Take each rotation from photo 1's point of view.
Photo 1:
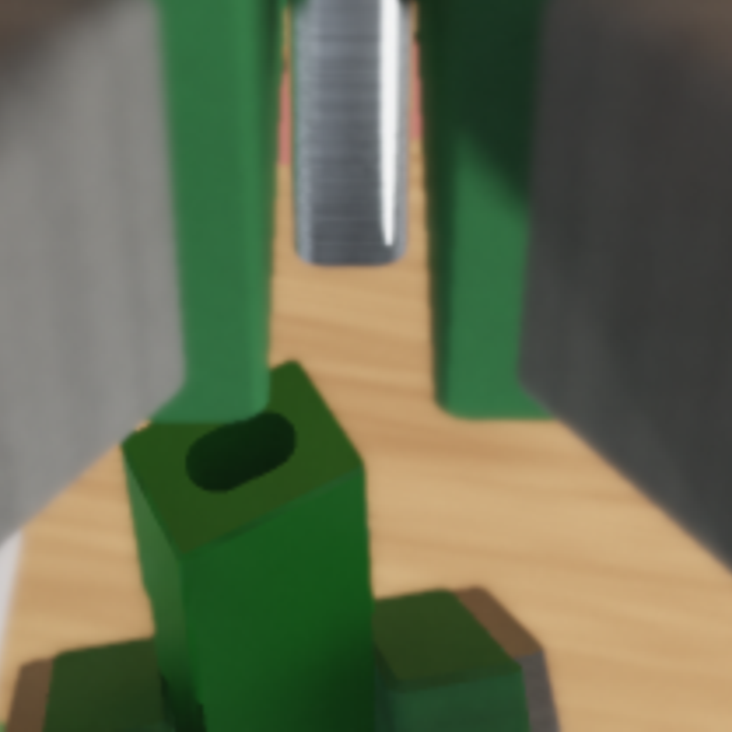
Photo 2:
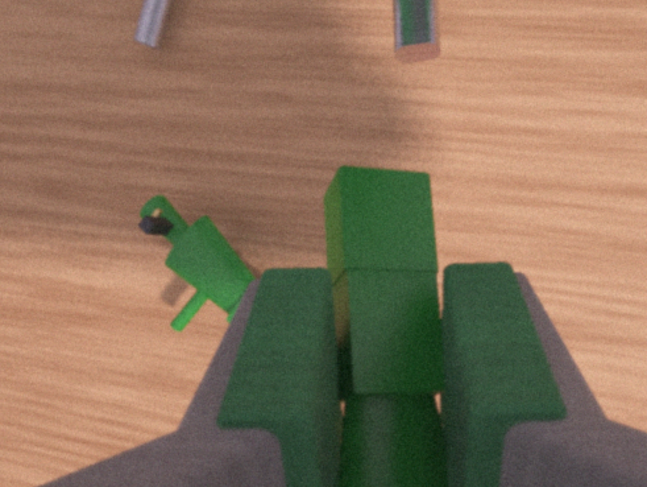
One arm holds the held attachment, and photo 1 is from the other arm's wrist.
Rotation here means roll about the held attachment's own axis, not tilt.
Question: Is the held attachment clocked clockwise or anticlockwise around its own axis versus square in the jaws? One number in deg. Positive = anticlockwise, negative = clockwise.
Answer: 18
